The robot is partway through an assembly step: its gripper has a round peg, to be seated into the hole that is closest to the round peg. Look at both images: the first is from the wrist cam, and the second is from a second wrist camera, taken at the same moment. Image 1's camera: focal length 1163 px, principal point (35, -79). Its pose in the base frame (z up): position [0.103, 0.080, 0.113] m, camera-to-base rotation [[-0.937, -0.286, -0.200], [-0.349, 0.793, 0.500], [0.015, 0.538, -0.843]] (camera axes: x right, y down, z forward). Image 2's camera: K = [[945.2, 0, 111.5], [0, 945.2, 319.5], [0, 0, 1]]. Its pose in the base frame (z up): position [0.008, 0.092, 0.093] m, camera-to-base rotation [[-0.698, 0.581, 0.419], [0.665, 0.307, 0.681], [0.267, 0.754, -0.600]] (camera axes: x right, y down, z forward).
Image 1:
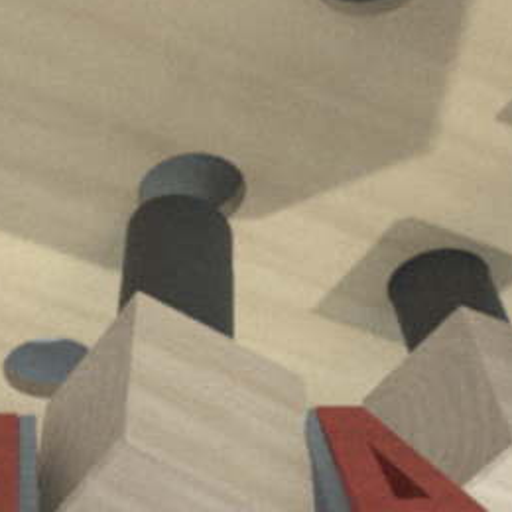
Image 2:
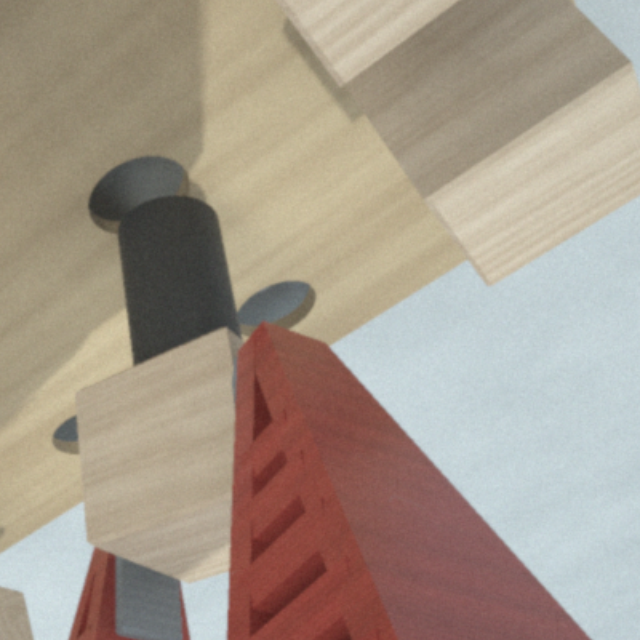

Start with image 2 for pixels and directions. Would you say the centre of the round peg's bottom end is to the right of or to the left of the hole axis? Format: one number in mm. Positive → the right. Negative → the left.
1.7

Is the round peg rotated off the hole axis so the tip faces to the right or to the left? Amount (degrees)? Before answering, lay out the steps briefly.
Tip at (168, 229)
30 mm back along its center line: (201, 440)
If it were straight, that would be at (251, 420)
The difference has a component of 53.6 px to the left
At about 9.11 px/mm, that's 53.6 / 9.11 = 5.9 mm
Its back end leans asin(5.9 / 30) = 11° that way, so its tip points to the right
So: Right, 11°

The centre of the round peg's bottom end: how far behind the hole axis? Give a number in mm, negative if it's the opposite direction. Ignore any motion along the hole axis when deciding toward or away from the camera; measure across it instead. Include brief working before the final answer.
Image 2: tip at (168, 229), hole at (139, 197)
Image 1: tip at (179, 236), hole at (191, 192)
Let g be the gap along the axis, d the offset away from image 2's camera, and s the offset to the right in image 2
s ≈ 1.7 mm
In image 2 it looks 5.2 mm out along the axis: 0.73 g + 0.68 d - 0.01 s = 5.2
In image 1 it looks -2.4 mm across the axis (right is positive): -0.84 d + 0.54 s = -2.4
Solving: g = 3.5 mm, d = 4.0 mm
So: 4.0

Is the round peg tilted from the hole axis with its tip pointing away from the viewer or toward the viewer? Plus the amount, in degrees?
Toward, 2°

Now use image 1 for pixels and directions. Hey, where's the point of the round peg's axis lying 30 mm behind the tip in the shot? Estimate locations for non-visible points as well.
(169, 438)

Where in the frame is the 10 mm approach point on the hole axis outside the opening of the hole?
(202, 256)

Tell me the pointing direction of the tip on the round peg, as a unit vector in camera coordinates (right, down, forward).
[0.14, -0.43, 0.89]

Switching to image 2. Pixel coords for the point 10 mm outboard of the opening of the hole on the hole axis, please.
(163, 253)

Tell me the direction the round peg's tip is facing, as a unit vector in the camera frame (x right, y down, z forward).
[-0.09, -0.83, 0.55]

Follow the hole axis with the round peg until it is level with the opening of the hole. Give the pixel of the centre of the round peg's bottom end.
(160, 211)

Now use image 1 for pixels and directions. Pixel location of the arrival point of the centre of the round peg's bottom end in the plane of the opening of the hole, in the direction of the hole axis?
(176, 216)

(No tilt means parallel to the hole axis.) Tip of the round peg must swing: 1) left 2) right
1
